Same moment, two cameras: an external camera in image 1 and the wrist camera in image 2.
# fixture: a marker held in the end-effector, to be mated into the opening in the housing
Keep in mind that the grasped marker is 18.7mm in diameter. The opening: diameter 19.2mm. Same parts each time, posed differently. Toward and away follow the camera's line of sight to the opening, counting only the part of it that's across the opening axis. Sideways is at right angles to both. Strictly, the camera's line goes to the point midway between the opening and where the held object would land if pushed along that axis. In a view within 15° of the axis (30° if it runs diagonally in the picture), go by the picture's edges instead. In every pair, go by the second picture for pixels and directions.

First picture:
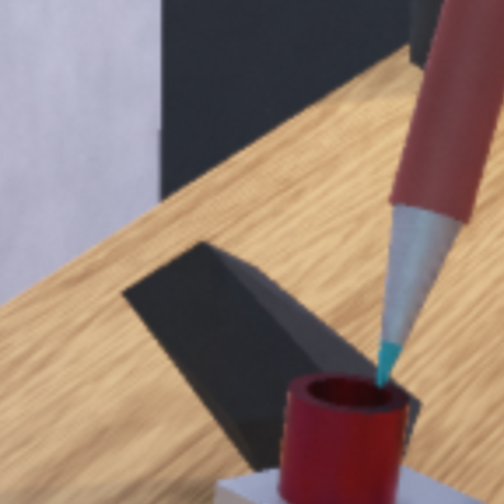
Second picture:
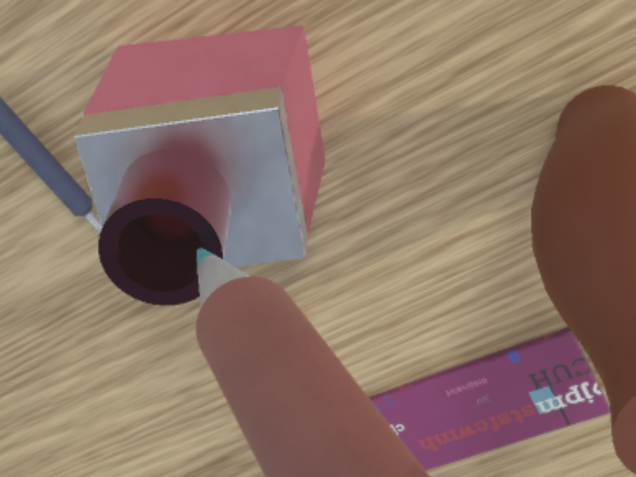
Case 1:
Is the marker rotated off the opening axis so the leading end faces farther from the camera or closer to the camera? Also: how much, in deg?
farther, 14.8°
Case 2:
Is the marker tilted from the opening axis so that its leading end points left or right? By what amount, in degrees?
left, 15.1°
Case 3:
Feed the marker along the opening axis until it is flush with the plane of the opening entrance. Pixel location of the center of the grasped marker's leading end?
(201,251)
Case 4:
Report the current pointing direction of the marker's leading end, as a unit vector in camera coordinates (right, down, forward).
[-0.32, -0.40, 0.86]

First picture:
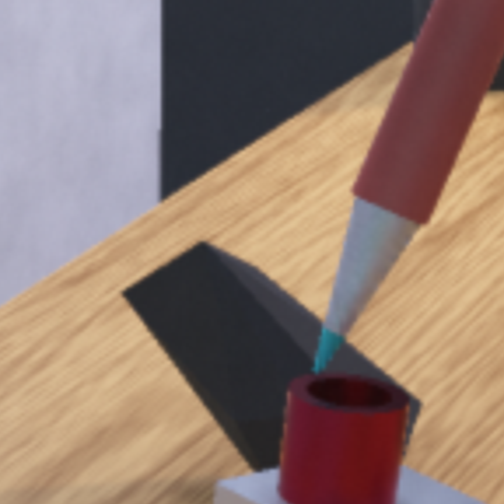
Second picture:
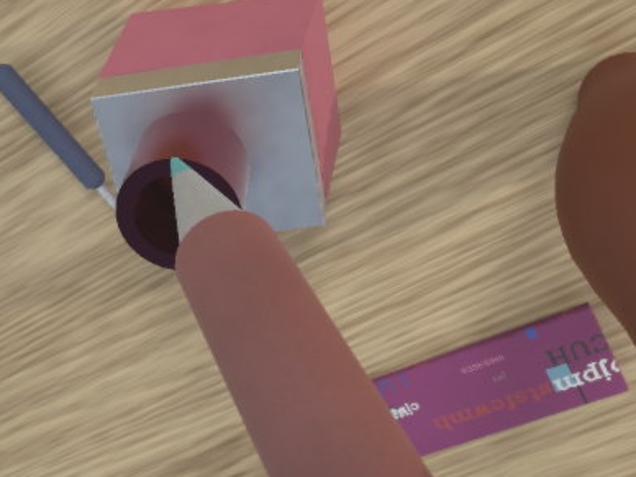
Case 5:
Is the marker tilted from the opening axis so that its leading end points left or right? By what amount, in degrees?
left, 19.7°
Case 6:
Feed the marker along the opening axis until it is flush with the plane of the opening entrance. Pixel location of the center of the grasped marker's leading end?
(175,160)
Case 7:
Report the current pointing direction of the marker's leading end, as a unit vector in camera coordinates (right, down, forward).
[-0.35, -0.56, 0.75]

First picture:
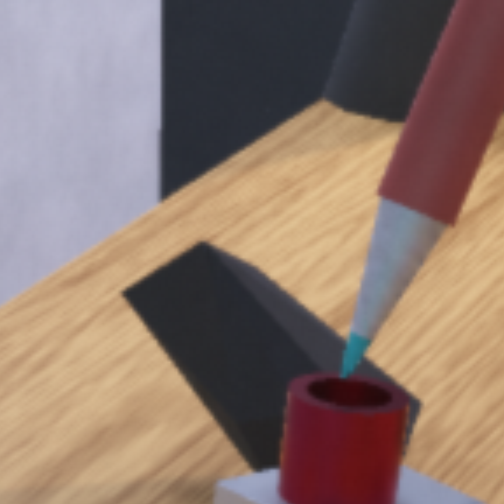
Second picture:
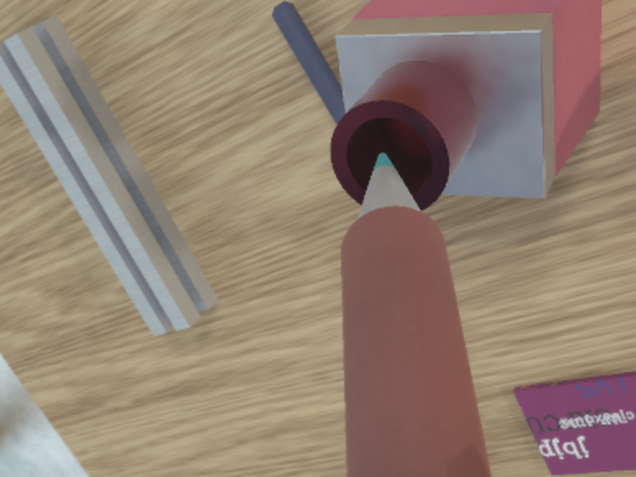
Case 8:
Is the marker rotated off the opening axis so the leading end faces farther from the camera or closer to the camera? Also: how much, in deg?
farther, 11.9°
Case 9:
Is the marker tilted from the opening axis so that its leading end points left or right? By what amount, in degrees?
left, 17.4°
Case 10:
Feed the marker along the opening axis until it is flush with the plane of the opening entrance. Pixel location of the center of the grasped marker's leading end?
(387,151)
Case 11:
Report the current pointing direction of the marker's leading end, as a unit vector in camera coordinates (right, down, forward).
[0.00, -0.58, 0.82]

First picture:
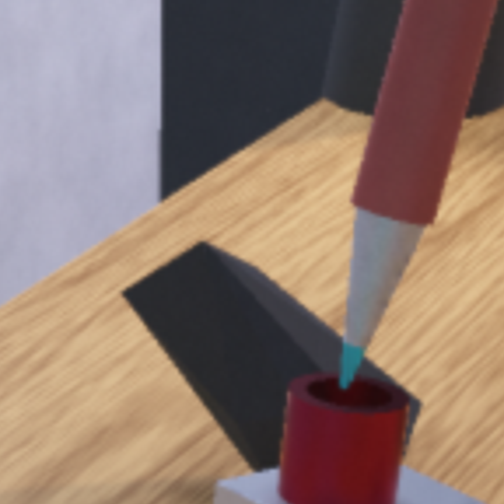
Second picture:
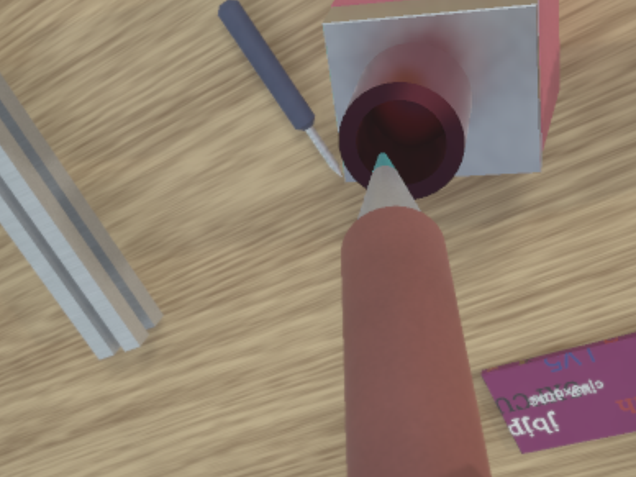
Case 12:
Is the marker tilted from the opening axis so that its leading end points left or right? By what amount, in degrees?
left, 10.3°
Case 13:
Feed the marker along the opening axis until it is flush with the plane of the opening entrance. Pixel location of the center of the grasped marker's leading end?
(384,152)
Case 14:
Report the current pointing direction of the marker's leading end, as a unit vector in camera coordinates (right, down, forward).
[0.00, -0.58, 0.82]

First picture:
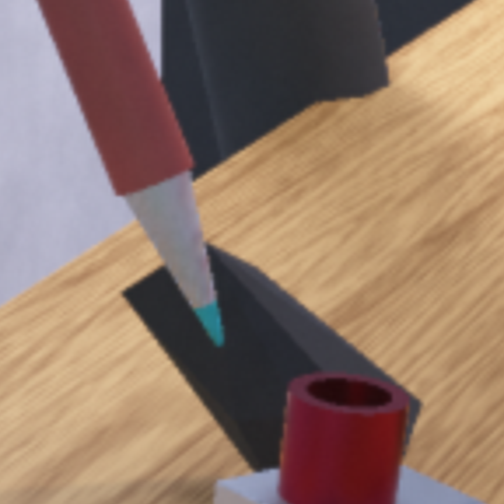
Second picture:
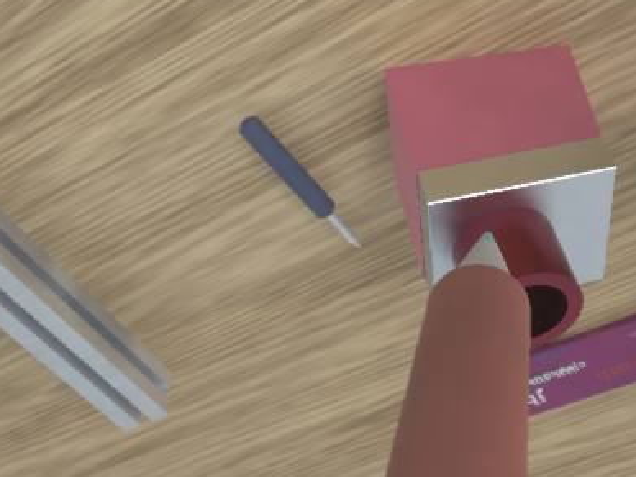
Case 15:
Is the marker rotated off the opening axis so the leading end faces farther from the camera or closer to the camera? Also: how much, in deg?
farther, 26.9°
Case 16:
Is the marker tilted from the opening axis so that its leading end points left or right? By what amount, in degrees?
right, 9.1°
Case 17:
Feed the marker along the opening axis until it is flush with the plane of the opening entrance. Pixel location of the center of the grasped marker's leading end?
(484,226)
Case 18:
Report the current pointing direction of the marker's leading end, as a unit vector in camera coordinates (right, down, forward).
[0.19, -0.44, 0.88]
